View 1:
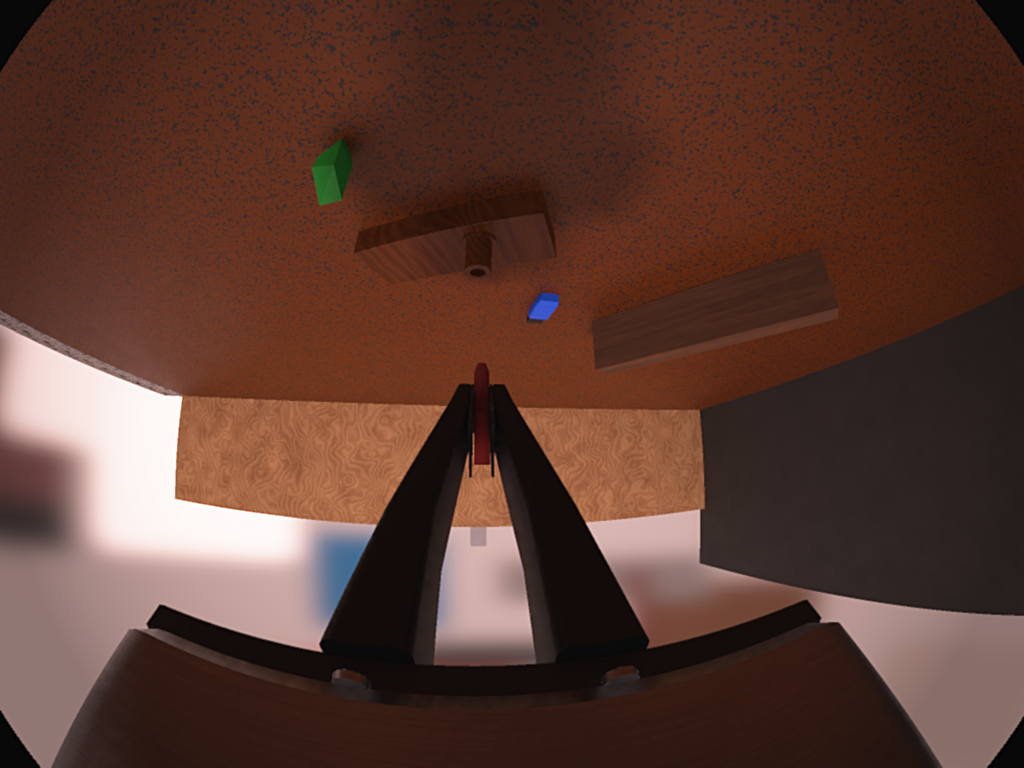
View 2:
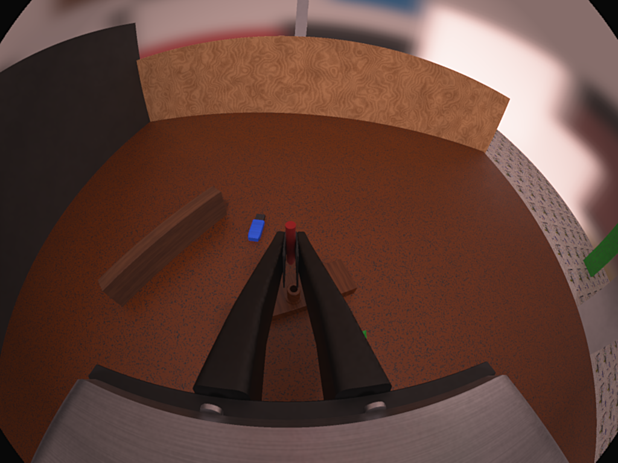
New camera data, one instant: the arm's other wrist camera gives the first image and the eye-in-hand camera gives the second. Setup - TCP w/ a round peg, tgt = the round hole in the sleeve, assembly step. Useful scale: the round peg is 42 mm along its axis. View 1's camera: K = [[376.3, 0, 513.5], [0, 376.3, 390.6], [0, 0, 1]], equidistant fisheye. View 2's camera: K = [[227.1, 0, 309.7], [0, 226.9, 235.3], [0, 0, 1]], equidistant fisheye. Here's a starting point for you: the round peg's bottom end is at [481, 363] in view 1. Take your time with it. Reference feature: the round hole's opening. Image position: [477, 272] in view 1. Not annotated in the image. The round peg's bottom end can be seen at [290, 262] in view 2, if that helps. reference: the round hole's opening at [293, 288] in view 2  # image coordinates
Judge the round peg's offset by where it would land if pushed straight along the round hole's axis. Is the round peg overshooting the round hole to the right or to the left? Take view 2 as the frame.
left
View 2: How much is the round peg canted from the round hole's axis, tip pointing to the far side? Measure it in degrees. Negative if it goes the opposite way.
-1
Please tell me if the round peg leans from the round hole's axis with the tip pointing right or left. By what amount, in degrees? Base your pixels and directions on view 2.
right, 1 degree
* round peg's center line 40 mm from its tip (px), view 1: [482, 461]
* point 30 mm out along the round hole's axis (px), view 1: [476, 333]
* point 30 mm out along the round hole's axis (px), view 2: [294, 272]
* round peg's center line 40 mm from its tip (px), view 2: [290, 226]
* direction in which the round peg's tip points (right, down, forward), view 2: [-0.06, 0.64, 0.77]
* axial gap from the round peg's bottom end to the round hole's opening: 43 mm
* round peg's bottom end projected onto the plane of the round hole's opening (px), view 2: [290, 288]
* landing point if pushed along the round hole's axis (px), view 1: [483, 273]
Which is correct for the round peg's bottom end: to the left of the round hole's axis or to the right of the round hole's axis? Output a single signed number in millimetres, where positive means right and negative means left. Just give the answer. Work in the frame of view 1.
3
